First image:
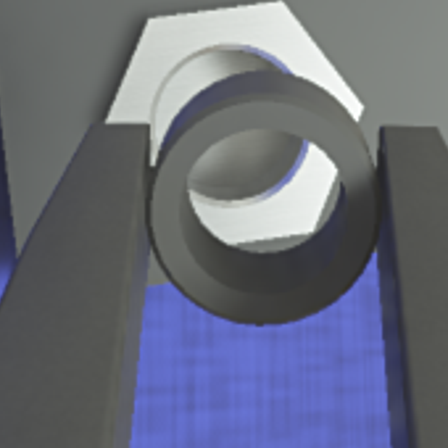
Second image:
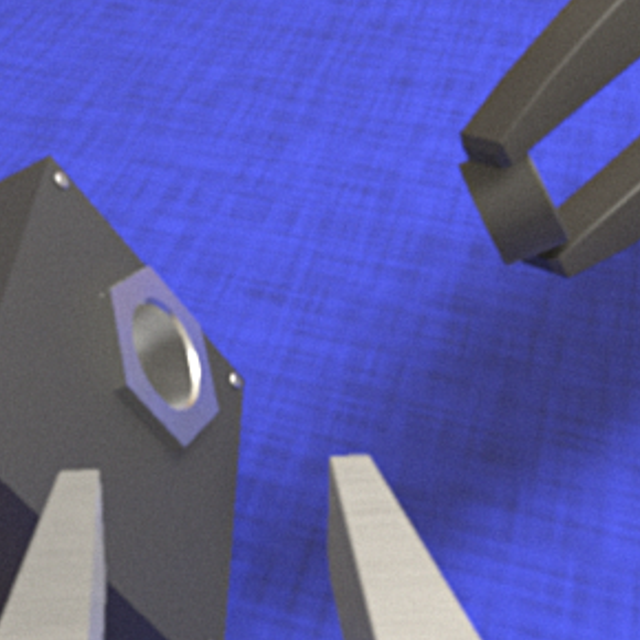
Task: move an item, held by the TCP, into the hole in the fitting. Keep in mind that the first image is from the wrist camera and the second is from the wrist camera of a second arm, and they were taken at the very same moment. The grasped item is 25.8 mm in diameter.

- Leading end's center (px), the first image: [264, 177]
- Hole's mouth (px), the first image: [230, 125]
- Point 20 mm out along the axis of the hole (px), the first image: [237, 132]
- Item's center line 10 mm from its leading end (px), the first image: [263, 198]
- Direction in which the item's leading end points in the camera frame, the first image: [-0.02, -0.08, 1.00]
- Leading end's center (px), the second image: [482, 214]
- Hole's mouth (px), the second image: [166, 352]
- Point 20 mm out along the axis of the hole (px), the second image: [232, 323]
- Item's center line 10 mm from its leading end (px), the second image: [522, 196]
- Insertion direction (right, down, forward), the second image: [-0.83, 0.44, 0.34]
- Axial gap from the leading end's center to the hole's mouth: 88.6 mm
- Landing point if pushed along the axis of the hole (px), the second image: [168, 351]
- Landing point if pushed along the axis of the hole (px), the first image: [227, 132]
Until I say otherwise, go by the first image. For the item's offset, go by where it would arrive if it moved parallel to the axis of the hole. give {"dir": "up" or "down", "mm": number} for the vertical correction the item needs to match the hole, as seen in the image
{"dir": "up", "mm": 1.2}
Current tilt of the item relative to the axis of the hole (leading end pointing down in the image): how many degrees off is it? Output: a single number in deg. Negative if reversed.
-8
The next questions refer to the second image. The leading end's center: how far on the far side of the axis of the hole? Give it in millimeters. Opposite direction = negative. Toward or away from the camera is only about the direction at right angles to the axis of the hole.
1.3
